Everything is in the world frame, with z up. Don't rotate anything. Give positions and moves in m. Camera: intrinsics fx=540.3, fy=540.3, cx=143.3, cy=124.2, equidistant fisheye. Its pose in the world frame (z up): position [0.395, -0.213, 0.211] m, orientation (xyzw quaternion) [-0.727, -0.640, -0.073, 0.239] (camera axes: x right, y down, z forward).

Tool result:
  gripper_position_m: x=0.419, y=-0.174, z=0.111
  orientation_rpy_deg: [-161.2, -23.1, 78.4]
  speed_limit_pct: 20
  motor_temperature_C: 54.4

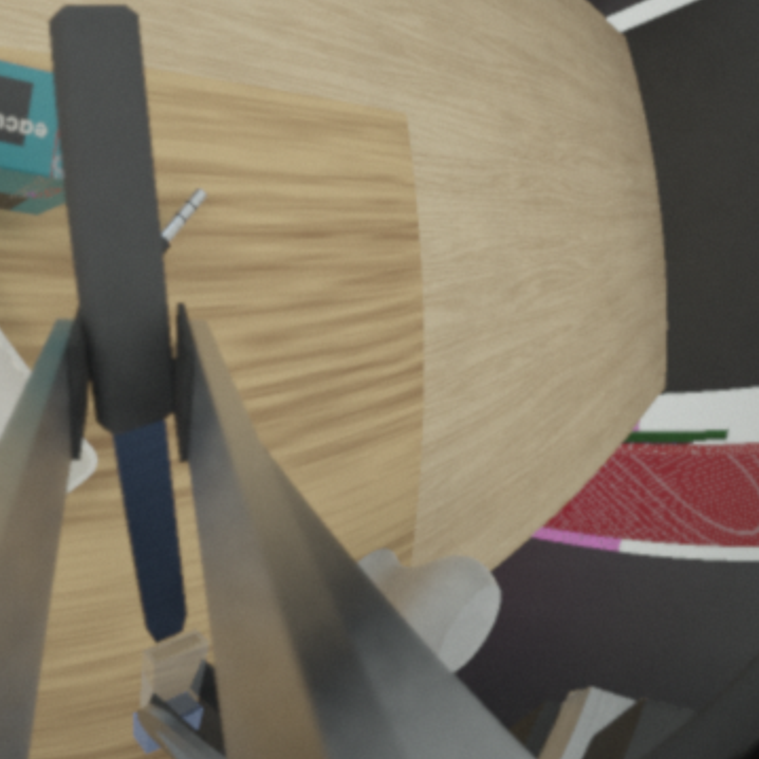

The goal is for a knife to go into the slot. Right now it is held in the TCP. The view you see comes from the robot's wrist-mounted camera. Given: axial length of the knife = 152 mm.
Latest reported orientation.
[-161.2, -23.1, 78.4]
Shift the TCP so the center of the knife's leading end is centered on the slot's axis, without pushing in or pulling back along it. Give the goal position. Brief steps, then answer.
Now at x=0.419, y=-0.174, z=0.111
Move by x=0.001, y=0.001, z=0.002
x: 0.419 + 0.001 = 0.420
y: -0.174 + 0.001 = -0.173
z: 0.111 + 0.002 = 0.113
So: x=0.420, y=-0.173, z=0.113
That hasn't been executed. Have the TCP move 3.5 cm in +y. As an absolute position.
x=0.419, y=-0.139, z=0.111
